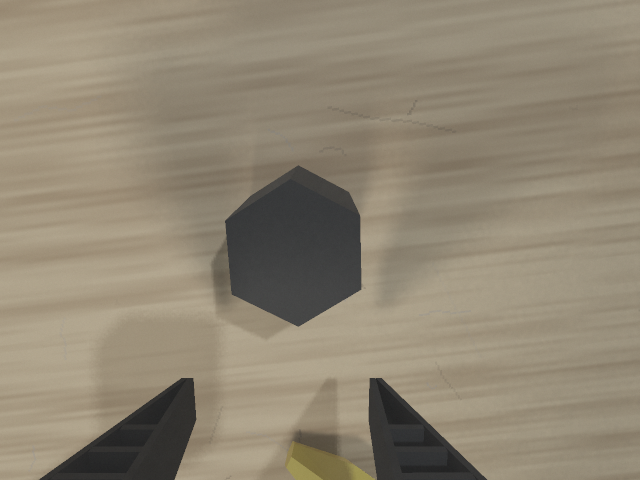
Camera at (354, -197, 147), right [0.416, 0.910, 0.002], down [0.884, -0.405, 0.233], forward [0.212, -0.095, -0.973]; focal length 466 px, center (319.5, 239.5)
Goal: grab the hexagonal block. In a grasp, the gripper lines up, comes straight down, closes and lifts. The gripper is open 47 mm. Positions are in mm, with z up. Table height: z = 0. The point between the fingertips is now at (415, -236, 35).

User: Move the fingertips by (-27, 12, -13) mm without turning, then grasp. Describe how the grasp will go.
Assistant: It's held firmly, and lifts cleanly.
